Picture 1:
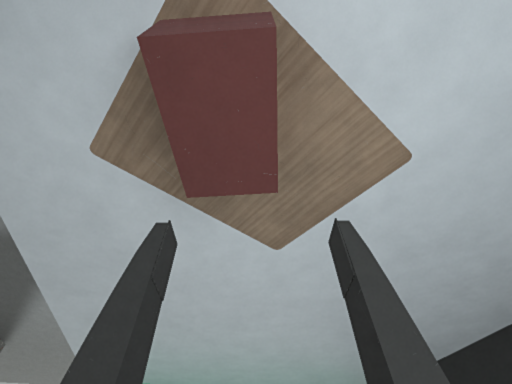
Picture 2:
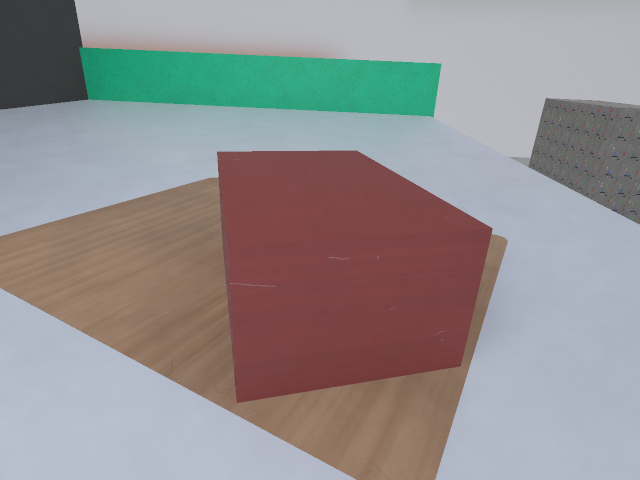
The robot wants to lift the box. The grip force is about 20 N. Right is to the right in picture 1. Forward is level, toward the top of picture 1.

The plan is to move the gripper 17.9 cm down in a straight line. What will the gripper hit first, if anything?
The box
